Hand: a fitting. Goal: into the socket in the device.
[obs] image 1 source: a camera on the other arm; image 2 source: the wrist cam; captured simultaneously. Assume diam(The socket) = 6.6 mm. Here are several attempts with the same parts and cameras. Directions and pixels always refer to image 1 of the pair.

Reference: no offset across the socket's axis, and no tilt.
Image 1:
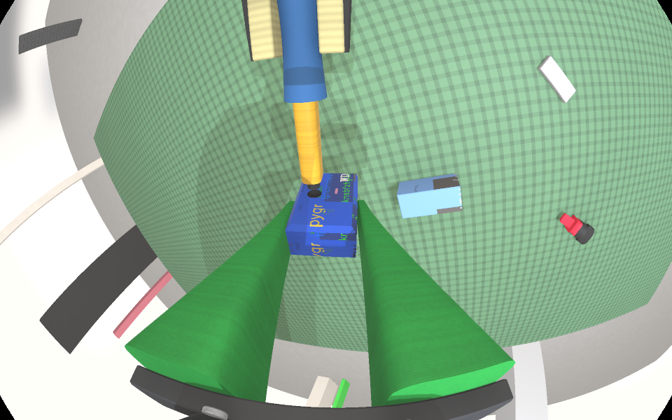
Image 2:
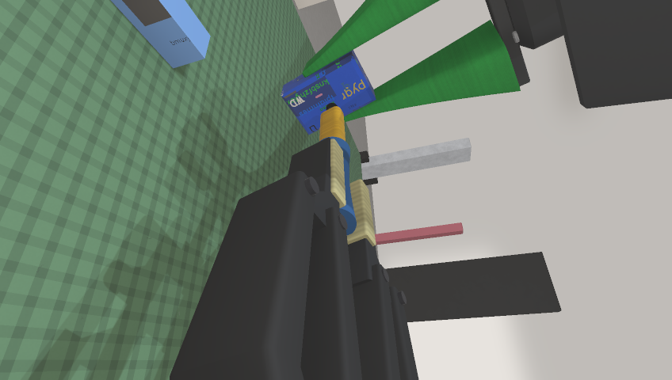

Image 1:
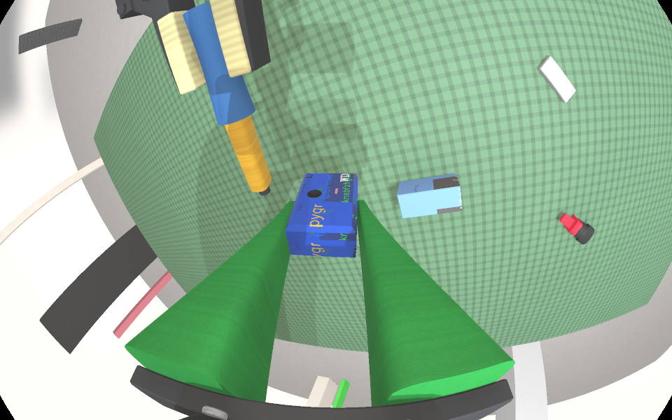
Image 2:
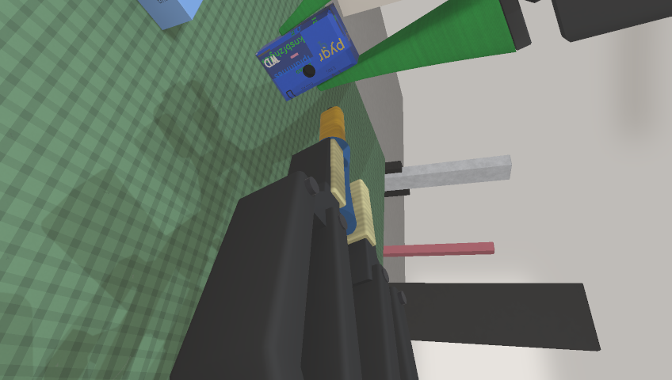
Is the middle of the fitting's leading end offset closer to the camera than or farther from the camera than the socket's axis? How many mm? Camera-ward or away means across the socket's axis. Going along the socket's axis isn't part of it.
farther, 8.3 mm
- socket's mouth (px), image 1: x=314, y=193
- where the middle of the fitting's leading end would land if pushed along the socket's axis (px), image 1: x=265, y=192
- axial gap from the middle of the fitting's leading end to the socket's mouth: 0.5 mm

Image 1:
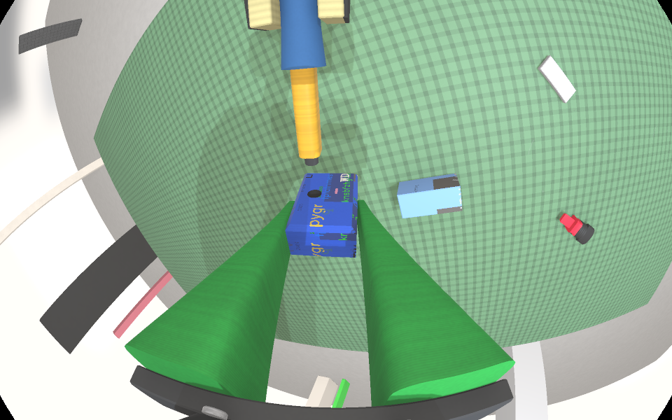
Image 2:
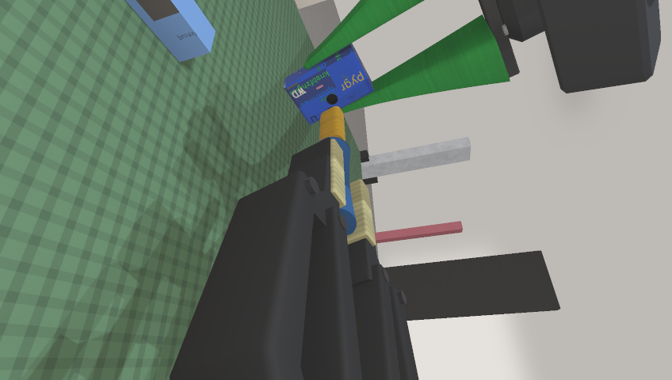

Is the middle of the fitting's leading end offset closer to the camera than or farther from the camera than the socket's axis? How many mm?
0.0 mm
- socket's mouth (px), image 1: x=314, y=193
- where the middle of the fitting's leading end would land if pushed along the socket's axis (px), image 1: x=314, y=193
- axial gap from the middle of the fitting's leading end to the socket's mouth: 15.6 mm

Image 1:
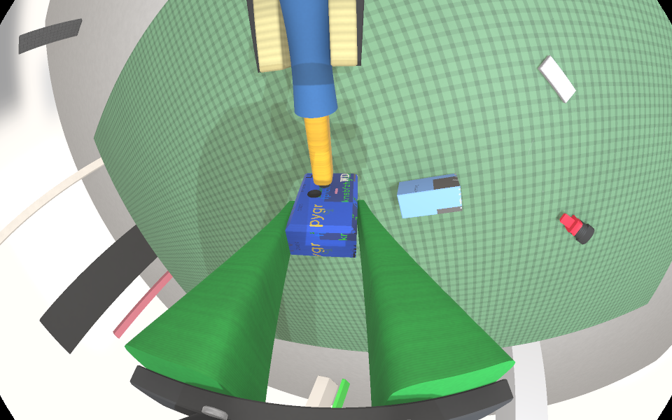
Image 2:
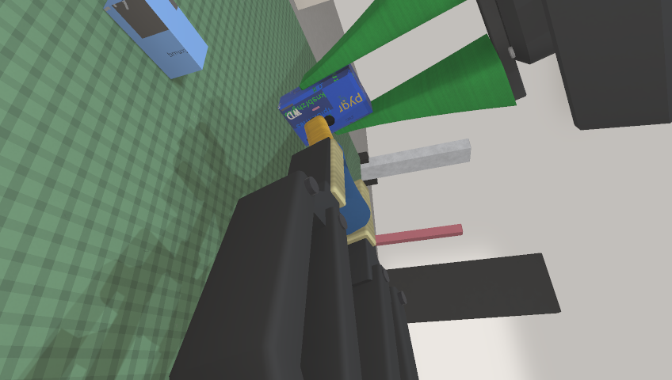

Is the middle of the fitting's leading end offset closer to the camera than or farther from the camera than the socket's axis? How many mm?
farther, 6.2 mm
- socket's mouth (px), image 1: x=314, y=193
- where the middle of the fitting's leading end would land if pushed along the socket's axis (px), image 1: x=324, y=185
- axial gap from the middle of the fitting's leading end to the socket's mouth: 0.7 mm
